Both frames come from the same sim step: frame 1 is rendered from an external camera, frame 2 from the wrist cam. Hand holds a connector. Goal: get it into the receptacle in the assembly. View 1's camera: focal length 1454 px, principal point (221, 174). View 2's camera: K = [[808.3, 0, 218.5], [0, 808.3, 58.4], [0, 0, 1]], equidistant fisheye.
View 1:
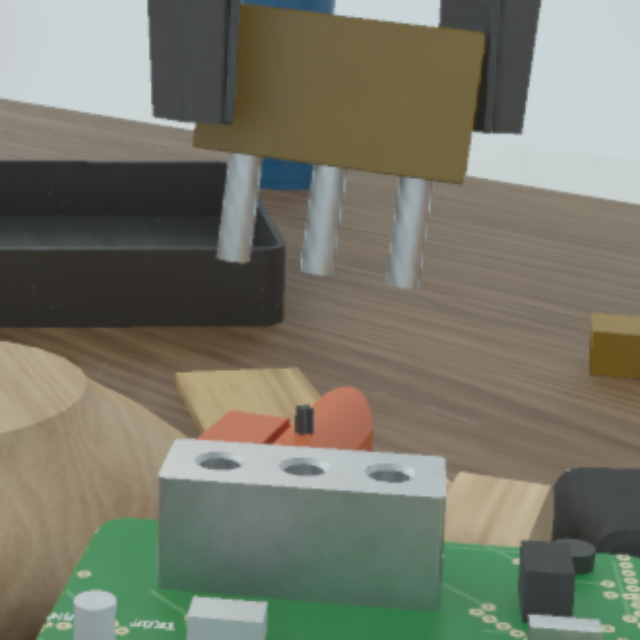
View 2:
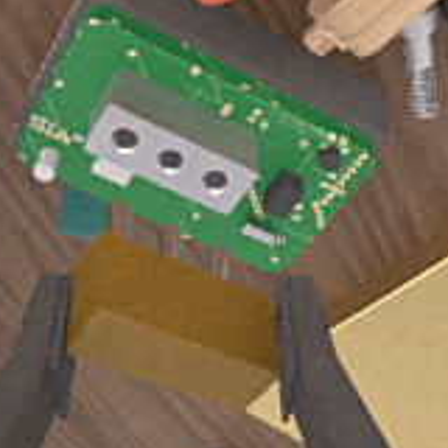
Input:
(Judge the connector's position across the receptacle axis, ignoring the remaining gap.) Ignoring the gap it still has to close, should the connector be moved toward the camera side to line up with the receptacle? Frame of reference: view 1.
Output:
Yes
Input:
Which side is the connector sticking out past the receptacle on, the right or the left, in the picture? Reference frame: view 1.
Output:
right
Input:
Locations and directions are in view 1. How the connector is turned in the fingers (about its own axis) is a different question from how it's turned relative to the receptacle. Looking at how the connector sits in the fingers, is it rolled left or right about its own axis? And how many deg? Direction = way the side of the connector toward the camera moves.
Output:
Left, 32°
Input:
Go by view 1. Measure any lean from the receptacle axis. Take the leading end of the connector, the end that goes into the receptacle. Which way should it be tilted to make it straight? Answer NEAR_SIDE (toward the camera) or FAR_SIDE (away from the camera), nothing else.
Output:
FAR_SIDE
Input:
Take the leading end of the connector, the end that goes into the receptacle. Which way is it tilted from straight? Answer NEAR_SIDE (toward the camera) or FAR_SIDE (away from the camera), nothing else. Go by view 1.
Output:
NEAR_SIDE
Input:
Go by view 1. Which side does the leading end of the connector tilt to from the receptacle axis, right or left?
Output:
Left
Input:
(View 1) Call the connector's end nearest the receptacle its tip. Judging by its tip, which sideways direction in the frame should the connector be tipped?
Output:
Right
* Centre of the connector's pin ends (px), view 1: (316, 272)
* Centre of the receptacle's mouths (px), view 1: (304, 466)
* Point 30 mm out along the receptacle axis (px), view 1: (311, 259)
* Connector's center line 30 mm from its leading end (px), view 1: (344, 58)
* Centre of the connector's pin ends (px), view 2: (169, 232)
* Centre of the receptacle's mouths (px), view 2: (170, 162)
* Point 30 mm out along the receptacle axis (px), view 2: (157, 251)
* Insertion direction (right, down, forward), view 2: [0.04, -0.51, 0.86]
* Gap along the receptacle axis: 27.3 mm
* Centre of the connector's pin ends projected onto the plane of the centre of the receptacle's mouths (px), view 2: (179, 152)
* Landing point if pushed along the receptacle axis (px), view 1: (310, 457)
